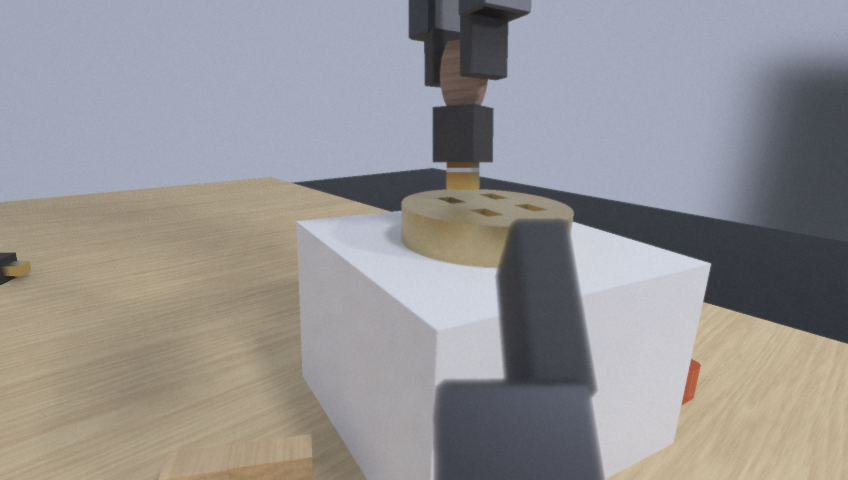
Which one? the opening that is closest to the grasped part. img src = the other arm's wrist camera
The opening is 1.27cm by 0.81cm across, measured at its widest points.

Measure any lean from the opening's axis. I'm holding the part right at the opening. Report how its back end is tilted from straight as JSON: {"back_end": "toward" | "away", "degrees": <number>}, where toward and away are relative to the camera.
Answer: {"back_end": "away", "degrees": 8}

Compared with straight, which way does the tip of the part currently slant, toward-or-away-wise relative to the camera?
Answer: Toward the camera

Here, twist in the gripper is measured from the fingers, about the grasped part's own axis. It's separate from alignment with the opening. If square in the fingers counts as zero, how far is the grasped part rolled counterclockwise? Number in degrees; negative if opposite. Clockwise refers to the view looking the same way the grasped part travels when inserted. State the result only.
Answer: 27

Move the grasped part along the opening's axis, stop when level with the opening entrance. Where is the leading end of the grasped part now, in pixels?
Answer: (462, 200)

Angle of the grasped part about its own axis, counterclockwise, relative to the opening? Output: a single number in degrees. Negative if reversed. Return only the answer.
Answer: 27

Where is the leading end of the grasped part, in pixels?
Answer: (462, 189)

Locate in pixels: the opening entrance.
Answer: (451, 200)

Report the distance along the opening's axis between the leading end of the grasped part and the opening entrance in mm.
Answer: 5.2 mm

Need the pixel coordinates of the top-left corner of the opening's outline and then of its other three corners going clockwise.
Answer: (436, 198), (450, 196), (466, 202), (451, 203)

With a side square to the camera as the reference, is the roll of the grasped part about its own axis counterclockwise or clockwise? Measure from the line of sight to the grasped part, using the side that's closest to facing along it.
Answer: Clockwise

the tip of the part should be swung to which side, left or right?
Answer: left

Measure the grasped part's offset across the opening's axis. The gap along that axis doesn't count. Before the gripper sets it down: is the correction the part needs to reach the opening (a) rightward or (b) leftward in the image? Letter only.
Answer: b

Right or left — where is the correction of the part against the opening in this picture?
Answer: Left
